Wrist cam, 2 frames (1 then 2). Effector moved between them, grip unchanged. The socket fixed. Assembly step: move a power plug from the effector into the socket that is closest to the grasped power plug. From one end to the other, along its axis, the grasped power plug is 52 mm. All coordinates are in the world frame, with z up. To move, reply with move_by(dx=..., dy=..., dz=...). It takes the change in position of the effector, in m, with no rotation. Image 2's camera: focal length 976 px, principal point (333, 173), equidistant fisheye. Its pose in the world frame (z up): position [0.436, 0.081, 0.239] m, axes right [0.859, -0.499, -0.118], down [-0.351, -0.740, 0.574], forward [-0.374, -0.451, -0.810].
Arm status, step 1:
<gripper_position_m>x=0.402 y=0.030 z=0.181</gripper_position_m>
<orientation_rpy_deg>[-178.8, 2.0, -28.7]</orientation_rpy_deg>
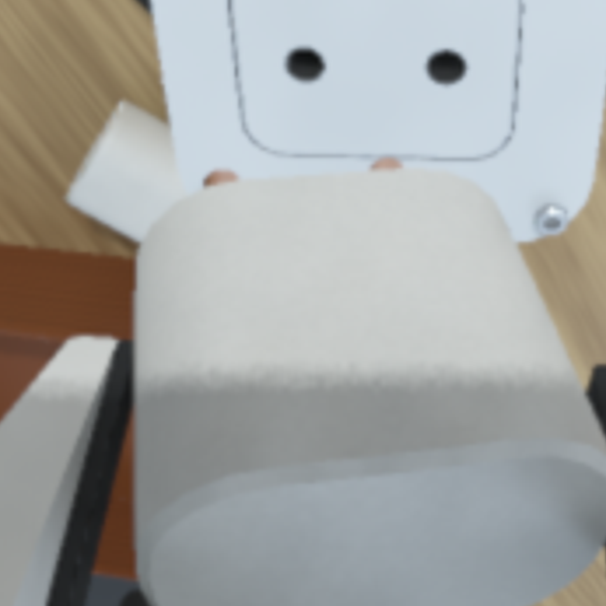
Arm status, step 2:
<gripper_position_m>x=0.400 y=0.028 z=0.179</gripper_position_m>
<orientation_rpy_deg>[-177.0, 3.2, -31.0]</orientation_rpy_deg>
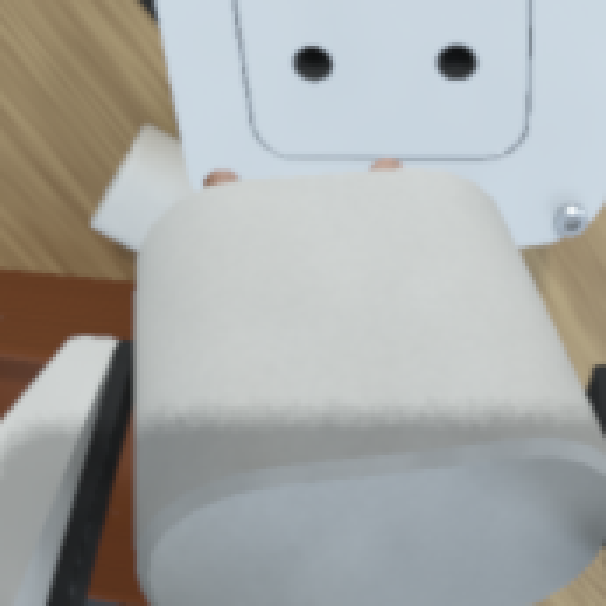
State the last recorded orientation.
[-177.0, 3.2, -31.0]
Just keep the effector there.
move_by(dx=0.000, dy=0.000, dz=0.000)
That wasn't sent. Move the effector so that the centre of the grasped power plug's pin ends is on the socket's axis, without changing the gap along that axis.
move_by(dx=0.008, dy=-0.001, dz=0.000)
